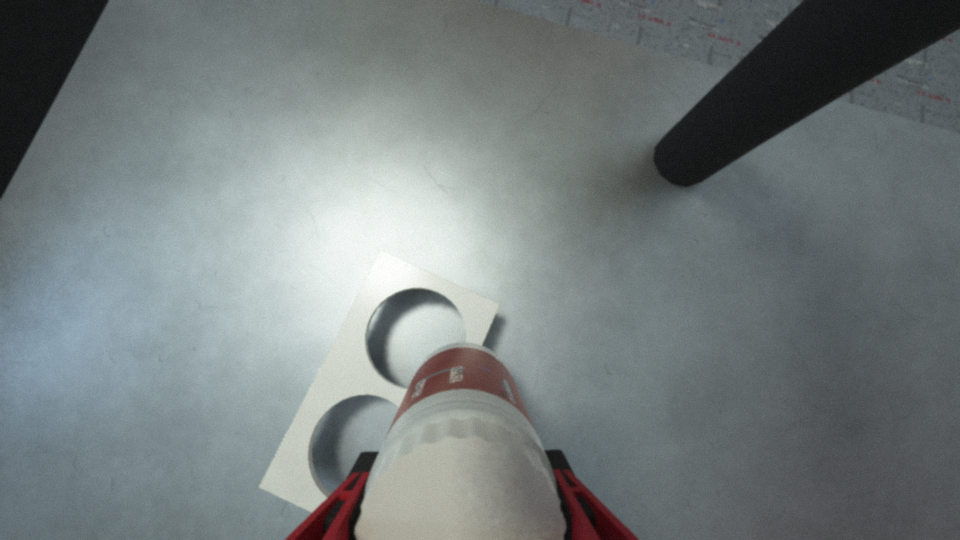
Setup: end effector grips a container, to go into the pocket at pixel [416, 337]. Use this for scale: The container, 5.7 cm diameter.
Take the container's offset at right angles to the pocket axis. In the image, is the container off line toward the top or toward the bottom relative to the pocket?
Toward the bottom

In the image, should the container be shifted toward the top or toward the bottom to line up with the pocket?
Toward the top

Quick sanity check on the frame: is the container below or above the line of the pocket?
Below

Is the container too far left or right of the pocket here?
right

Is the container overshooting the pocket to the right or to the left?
right

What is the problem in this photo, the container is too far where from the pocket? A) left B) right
B

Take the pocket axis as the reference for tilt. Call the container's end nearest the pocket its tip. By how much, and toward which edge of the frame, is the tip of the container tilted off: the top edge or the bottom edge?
11° toward the top edge
